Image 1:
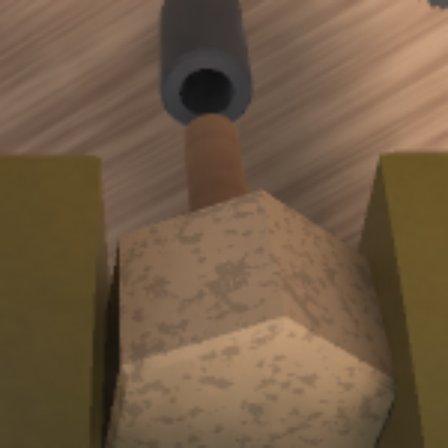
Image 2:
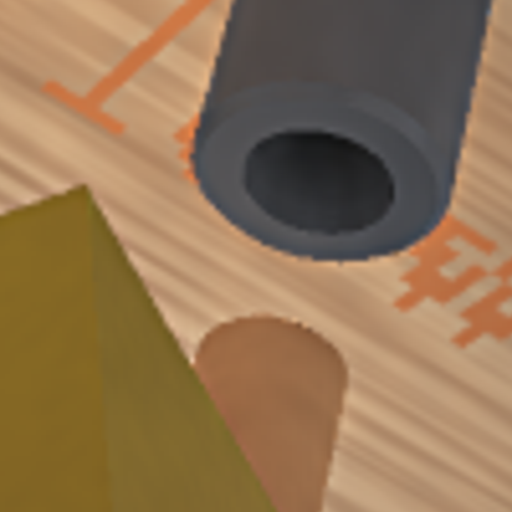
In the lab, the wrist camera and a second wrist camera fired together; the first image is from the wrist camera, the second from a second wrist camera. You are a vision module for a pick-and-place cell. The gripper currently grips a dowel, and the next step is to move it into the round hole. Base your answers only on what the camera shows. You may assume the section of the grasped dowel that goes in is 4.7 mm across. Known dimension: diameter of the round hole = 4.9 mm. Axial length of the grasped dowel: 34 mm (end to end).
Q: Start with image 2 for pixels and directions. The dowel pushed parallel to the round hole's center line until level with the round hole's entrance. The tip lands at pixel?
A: [317, 183]
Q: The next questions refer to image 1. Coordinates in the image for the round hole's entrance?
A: [206, 92]
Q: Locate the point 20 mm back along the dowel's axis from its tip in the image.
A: [230, 290]
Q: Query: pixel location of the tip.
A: [210, 134]
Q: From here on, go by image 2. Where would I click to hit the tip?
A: [274, 357]
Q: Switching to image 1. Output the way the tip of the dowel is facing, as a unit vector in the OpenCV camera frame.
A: [-0.03, -0.48, 0.88]
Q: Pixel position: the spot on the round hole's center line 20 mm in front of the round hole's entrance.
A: [216, 223]
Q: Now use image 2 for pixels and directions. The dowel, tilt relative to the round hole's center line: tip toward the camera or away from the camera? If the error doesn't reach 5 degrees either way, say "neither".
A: neither
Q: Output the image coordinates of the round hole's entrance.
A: [317, 183]
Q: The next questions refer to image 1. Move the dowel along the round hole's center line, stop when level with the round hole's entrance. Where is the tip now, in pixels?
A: [206, 92]
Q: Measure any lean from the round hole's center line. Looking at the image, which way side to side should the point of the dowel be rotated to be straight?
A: Right
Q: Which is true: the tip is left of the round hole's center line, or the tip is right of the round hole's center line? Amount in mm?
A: 0 mm
